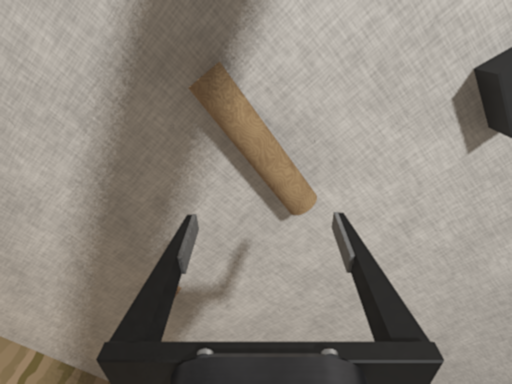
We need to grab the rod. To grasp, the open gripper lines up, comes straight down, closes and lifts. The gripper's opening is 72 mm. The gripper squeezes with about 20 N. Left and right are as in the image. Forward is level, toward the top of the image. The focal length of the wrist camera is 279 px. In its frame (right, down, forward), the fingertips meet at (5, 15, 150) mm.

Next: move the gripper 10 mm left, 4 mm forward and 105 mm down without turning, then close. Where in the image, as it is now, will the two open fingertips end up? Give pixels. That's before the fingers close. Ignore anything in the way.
(210, 141) and (294, 139)

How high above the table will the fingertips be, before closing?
20 mm

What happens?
It slips out of the fingers as they lift.

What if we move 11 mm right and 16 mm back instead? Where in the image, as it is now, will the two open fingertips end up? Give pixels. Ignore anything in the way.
(220, 244) and (348, 243)

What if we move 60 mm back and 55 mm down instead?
(218, 239) and (307, 237)
